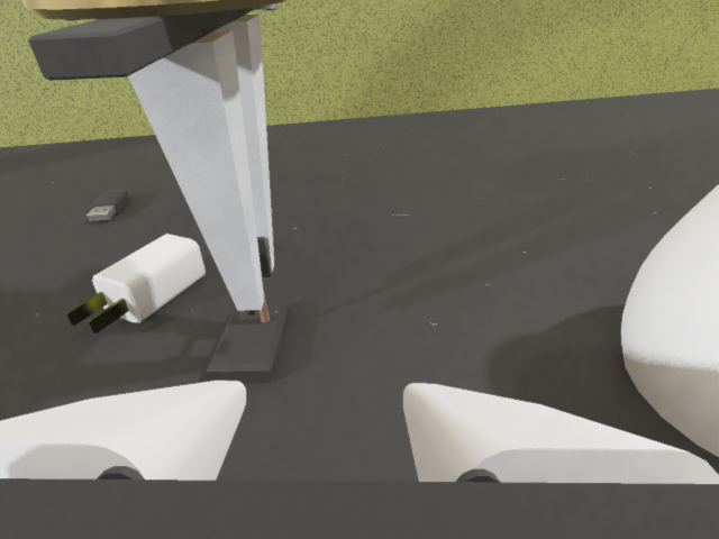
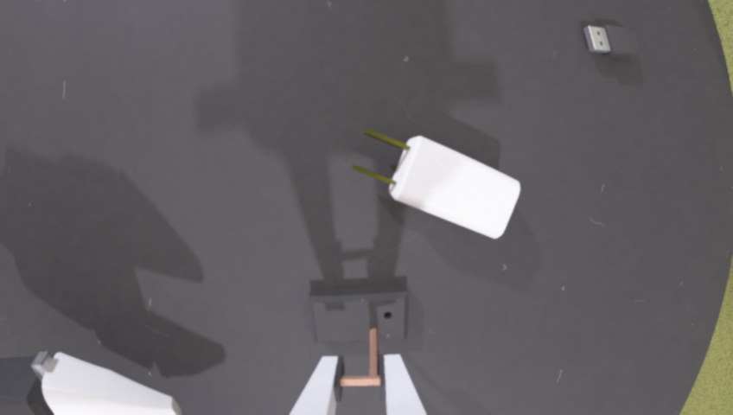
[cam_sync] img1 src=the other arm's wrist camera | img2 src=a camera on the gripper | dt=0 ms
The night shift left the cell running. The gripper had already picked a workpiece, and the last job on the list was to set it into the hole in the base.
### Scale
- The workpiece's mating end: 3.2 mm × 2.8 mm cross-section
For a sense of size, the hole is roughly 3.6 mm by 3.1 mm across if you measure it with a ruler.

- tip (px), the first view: [265, 320]
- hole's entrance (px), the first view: [251, 312]
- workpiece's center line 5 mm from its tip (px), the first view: [263, 310]
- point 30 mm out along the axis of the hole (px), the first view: [238, 247]
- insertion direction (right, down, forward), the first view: [0.04, 0.85, 0.53]
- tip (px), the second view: [374, 330]
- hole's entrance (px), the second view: [388, 315]
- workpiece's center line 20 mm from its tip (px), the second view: [374, 360]
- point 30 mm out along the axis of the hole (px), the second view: [398, 361]
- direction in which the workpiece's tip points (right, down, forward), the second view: [0.02, -0.16, 0.99]
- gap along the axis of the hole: 0.2 mm
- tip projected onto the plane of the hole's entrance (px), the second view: [374, 330]
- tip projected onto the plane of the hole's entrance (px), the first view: [265, 321]
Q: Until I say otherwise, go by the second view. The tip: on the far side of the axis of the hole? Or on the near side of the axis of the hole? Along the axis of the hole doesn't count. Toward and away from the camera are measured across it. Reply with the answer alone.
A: far side
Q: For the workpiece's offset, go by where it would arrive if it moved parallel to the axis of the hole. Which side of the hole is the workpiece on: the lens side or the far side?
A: the far side
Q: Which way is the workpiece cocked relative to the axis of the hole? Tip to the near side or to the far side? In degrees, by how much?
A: far side, 1°
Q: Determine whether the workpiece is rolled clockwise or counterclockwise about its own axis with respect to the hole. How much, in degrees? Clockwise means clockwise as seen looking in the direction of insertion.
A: Can't tell exactly from this view: probably between 9° clockwise and 24° counterclockwise. A closer look or another angle would help.
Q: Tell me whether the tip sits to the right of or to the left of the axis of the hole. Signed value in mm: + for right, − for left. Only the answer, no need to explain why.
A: -6.5
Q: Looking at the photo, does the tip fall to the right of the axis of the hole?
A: no
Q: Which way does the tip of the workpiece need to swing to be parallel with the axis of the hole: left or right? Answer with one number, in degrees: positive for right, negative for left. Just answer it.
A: -3
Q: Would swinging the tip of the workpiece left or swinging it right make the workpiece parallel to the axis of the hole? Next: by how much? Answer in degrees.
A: left, 3°
